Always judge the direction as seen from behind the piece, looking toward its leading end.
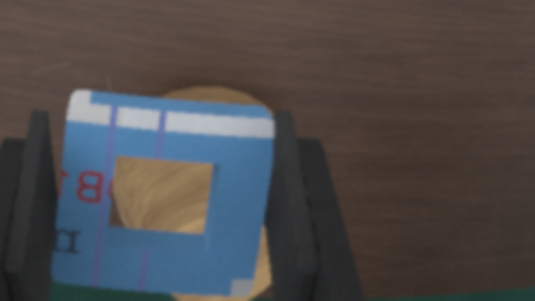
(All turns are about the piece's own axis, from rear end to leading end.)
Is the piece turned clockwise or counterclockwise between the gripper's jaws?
clockwise
